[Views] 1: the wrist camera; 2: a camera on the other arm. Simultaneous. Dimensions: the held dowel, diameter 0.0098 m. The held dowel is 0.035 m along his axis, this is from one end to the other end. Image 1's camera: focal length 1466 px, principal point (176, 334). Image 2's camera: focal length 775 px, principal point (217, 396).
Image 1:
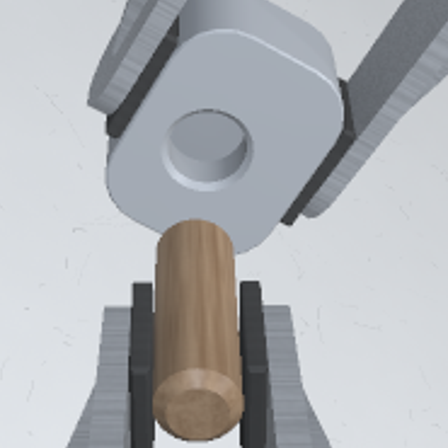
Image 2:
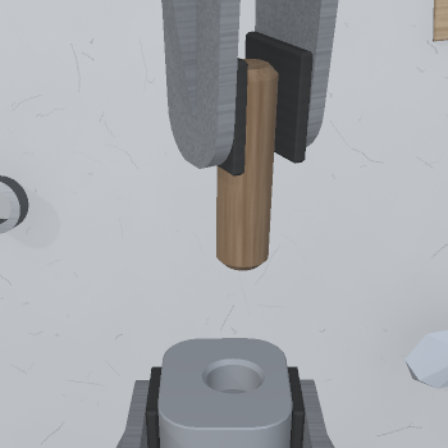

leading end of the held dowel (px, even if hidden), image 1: (194, 247)
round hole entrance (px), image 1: (207, 151)
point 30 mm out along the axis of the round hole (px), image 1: (210, 267)
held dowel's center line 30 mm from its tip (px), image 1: (197, 386)
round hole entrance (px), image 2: (233, 375)
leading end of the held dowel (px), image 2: (242, 262)
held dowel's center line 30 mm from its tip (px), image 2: (247, 96)
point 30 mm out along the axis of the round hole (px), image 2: (235, 237)
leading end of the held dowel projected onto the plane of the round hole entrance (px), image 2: (240, 371)
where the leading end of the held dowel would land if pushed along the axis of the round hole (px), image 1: (193, 154)

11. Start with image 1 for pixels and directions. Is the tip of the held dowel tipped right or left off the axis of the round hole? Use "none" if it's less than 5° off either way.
none

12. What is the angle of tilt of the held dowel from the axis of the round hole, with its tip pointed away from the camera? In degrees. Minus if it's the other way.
2

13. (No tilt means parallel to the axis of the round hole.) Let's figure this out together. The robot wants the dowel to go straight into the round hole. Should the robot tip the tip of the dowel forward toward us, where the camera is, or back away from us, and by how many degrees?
Forward toward us, 2 degrees.
